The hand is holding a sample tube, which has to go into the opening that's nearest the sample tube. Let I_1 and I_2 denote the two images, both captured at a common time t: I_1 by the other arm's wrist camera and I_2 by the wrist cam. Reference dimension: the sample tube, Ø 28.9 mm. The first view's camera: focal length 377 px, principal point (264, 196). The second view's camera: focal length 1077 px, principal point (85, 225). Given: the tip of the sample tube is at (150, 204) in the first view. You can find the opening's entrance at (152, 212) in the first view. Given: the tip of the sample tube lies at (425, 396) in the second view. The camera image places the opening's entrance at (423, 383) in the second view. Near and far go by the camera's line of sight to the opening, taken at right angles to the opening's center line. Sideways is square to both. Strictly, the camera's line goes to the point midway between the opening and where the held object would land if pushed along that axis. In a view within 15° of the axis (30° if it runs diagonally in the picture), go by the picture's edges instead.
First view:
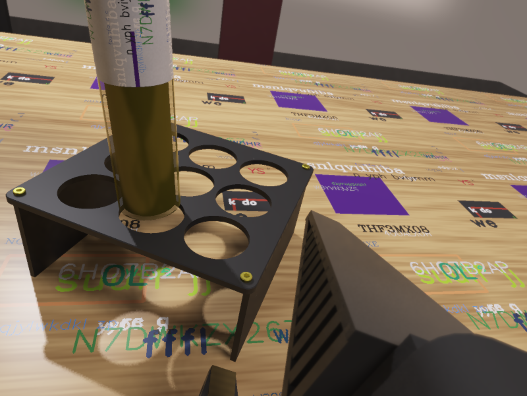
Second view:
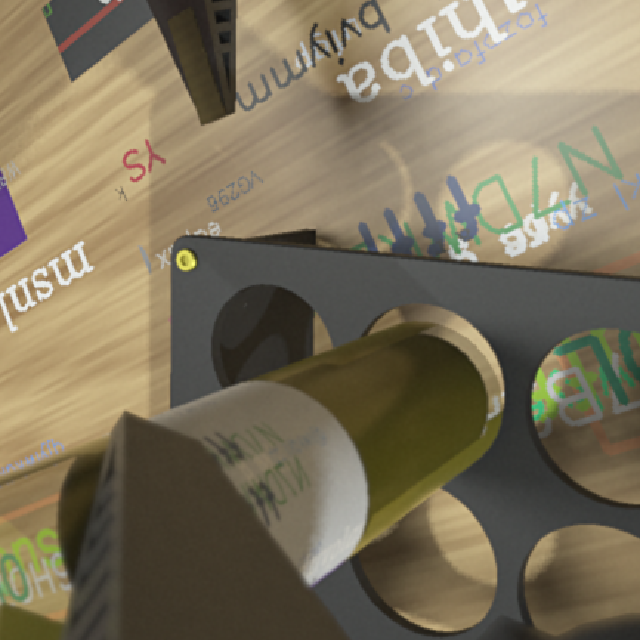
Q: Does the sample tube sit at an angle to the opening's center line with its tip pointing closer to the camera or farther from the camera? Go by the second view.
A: Farther
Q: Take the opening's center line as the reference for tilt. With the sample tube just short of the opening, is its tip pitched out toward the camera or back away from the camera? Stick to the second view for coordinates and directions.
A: Back away from the camera
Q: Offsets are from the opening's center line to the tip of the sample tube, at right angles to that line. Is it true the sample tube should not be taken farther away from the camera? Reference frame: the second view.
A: No
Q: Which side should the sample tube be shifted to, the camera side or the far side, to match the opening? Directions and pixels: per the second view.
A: The far side, 1.0 mm.
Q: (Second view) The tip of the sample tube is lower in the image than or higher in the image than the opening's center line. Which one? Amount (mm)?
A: Lower, 2.2 mm
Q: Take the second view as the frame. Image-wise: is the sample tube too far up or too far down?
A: Too far down
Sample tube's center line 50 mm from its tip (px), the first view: (139, 104)
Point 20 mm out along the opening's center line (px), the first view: (152, 177)
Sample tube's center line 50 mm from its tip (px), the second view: (307, 461)
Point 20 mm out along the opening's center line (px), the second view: (373, 405)
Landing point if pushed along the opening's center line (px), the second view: (433, 392)
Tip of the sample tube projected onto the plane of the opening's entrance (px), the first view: (150, 209)
